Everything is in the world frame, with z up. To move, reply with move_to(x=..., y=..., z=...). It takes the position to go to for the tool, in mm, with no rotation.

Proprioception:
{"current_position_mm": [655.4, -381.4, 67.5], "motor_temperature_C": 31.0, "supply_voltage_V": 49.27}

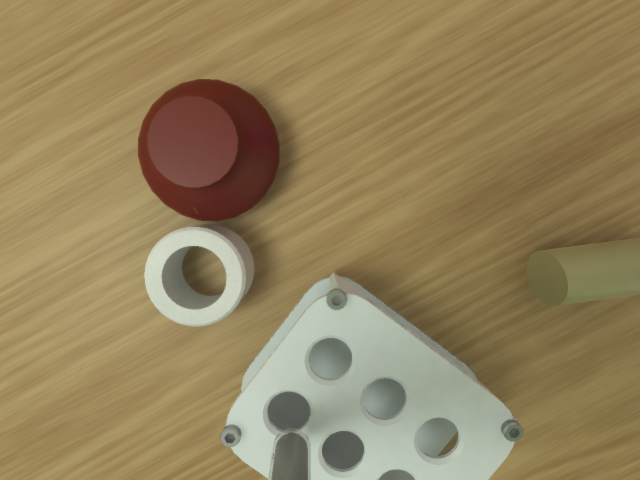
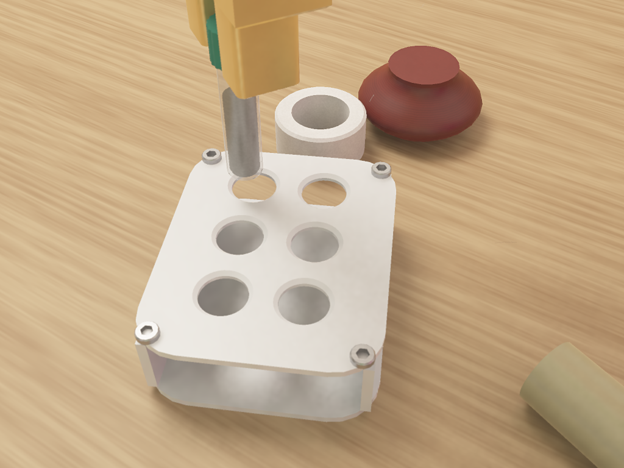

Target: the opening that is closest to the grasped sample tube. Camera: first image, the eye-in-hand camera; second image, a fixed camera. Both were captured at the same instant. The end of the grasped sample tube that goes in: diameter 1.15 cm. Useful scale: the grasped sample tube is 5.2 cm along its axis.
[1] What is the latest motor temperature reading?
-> 31.0 C
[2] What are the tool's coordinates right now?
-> [655.4, -381.4, 67.5]
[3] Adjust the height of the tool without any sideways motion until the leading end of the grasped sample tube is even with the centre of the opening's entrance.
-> move_to(x=655.4, y=-381.4, z=58.5)
